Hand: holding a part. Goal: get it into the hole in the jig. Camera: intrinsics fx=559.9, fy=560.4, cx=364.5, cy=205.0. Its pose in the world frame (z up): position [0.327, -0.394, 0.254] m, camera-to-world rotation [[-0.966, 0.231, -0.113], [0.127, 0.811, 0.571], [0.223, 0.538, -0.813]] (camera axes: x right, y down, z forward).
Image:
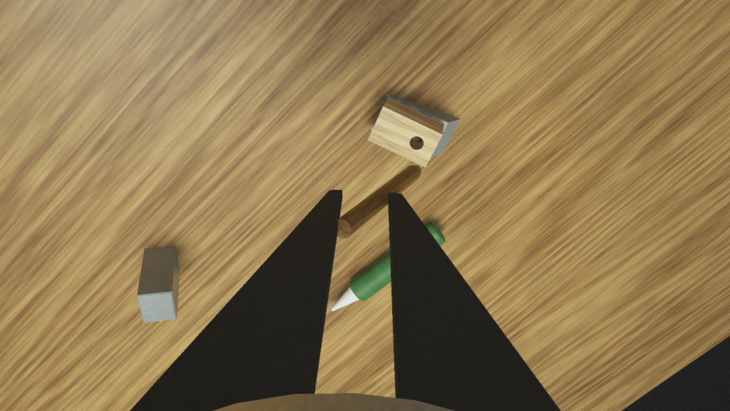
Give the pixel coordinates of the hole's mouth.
(416,143)
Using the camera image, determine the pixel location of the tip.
(416,170)
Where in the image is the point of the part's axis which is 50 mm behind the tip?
(352,220)
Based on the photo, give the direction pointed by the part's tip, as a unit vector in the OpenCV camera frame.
[0.45, -0.35, 0.82]
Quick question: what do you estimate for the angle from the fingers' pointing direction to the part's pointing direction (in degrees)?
25.7 degrees
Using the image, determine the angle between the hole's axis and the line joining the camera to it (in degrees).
17.7 degrees
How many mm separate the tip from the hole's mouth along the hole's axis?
60.6 mm
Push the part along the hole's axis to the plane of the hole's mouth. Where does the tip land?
(427,126)
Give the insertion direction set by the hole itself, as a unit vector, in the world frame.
[-0.36, 0.22, -0.91]
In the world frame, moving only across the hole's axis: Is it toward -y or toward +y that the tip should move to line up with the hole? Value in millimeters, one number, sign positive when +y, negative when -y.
7.7
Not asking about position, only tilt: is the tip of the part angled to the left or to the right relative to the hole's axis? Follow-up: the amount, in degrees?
Right, 16.8 degrees
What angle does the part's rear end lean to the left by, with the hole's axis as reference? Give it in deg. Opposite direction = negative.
16.8
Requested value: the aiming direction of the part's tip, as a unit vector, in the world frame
[-0.61, 0.24, -0.75]
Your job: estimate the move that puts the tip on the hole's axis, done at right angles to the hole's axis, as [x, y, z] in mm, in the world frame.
[5.8, 7.7, -0.4]
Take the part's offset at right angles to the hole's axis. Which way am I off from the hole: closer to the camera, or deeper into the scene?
Closer to the camera.
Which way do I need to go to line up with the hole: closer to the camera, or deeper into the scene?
Deeper into the scene.
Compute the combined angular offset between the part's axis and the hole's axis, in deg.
17.1 degrees
